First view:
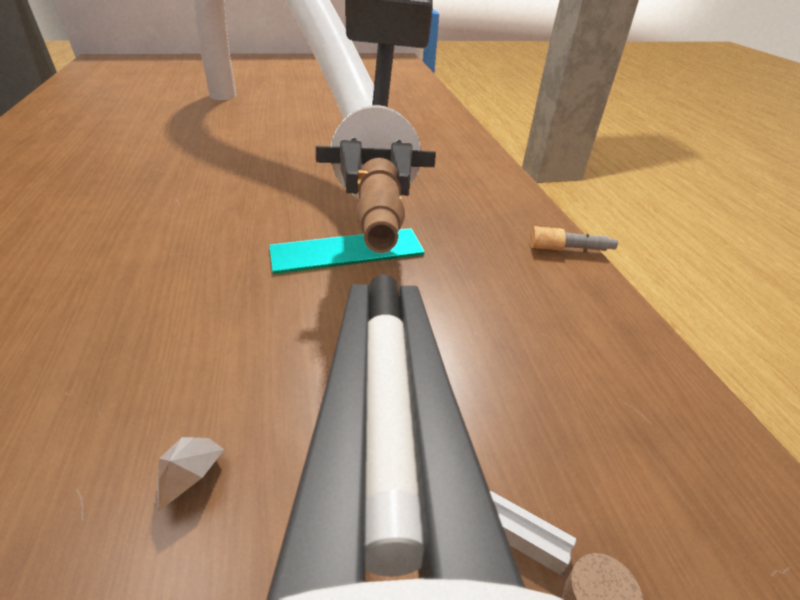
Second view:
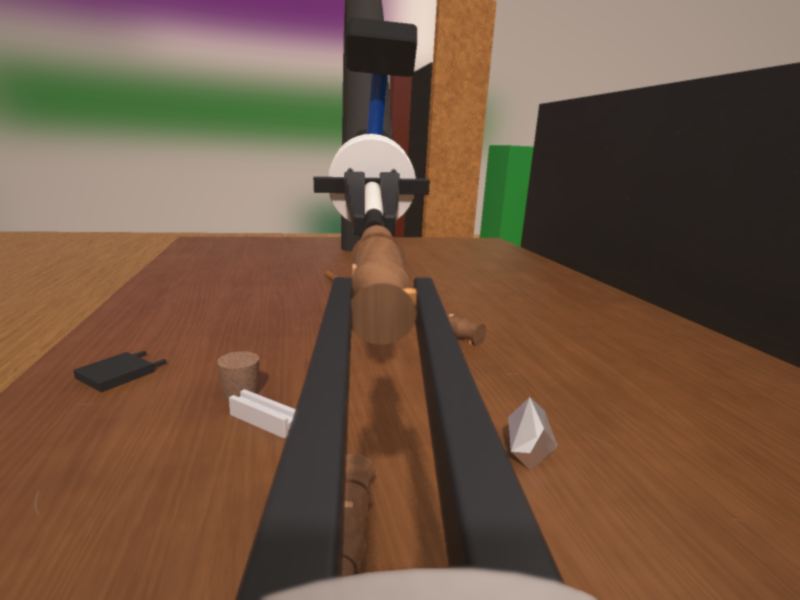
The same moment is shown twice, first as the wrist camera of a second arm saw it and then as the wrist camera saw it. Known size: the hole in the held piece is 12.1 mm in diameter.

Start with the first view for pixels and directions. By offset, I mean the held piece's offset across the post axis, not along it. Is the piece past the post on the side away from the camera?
No
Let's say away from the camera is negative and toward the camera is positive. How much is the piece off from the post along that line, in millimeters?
+5.2 mm
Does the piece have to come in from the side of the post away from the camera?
No
